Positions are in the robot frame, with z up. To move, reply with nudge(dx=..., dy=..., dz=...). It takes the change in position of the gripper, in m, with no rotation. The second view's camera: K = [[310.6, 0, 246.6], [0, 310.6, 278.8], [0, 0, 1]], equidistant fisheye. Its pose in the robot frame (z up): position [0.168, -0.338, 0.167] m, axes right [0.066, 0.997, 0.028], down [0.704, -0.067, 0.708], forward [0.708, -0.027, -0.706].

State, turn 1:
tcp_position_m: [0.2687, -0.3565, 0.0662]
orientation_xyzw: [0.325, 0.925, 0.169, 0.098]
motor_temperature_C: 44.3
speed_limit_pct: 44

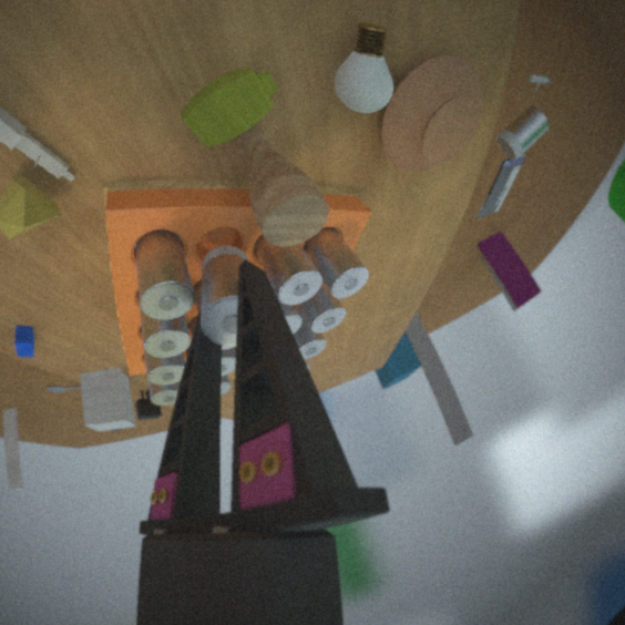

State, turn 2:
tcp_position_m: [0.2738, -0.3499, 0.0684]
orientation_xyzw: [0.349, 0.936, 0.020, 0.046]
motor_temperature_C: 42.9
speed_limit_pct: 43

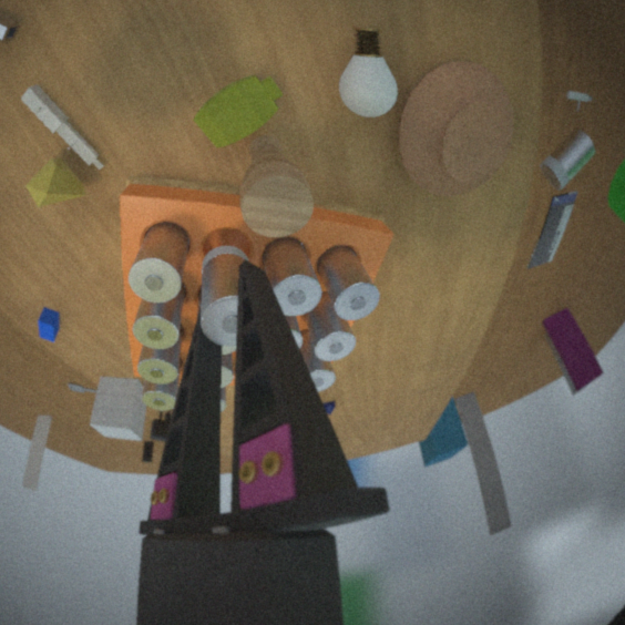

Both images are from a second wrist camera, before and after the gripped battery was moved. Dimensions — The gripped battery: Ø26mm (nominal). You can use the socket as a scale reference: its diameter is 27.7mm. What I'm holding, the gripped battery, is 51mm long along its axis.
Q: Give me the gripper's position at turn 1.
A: [0.2687, -0.3565, 0.0662]

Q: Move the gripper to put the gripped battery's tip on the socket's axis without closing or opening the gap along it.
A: nudge(dx=-0.0024, dy=0.0007, dz=-0.0004)
